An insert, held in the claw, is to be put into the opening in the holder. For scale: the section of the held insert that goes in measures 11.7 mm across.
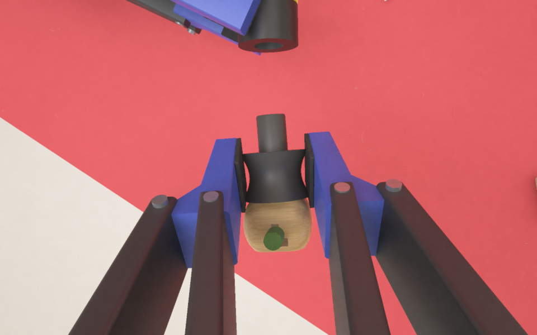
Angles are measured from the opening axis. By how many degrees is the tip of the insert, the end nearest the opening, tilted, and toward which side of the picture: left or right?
3° to the left

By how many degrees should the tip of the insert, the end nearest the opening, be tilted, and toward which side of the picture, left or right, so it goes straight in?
3° to the right

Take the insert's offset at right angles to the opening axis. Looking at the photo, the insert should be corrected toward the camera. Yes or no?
No

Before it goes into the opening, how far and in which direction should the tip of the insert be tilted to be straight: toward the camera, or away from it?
3° toward the camera
